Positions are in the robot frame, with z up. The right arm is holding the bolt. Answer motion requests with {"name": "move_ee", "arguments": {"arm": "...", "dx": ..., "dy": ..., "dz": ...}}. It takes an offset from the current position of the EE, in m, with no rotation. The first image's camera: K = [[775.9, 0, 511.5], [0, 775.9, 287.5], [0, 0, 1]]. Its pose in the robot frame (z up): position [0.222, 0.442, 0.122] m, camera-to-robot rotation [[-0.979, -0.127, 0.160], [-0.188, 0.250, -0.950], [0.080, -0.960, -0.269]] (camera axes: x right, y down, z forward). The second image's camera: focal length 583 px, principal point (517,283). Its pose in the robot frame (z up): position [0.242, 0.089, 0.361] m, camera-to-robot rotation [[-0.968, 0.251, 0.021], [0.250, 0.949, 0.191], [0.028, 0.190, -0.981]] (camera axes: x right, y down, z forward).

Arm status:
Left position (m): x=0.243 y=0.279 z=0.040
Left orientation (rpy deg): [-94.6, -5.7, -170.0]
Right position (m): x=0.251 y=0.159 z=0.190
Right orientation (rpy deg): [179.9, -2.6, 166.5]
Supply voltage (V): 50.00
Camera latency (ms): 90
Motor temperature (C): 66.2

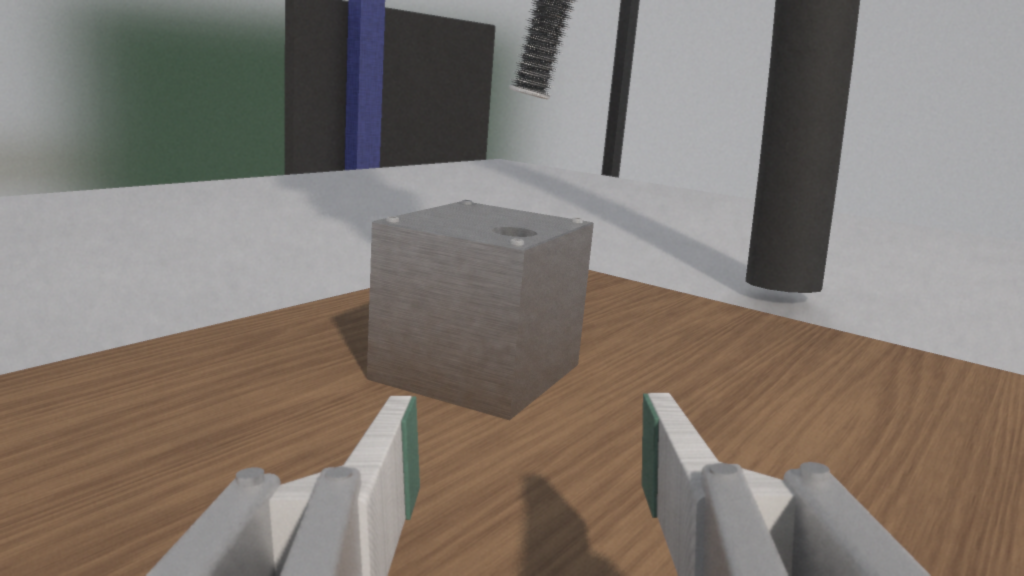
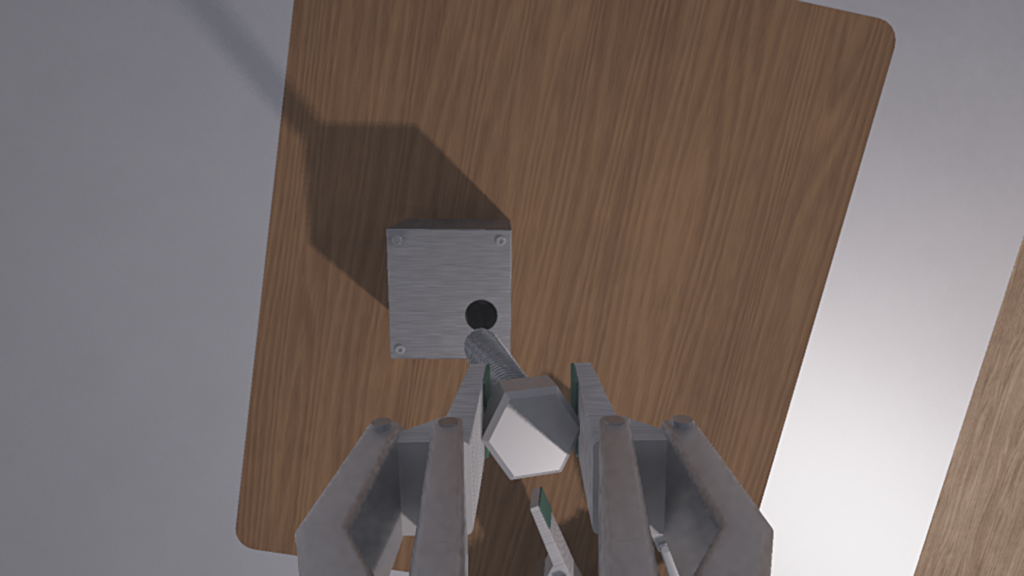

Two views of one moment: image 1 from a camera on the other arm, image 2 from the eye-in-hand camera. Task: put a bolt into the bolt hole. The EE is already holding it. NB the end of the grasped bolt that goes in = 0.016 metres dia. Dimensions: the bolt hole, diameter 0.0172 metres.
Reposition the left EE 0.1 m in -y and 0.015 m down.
{"name": "move_ee", "arguments": {"arm": "left", "dx": 0.000, "dy": -0.100, "dz": -0.015}}
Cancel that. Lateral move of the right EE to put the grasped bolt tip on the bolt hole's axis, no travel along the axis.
{"name": "move_ee", "arguments": {"arm": "right", "dx": 0.001, "dy": -0.001, "dz": 0.000}}
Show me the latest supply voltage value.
50.00 V
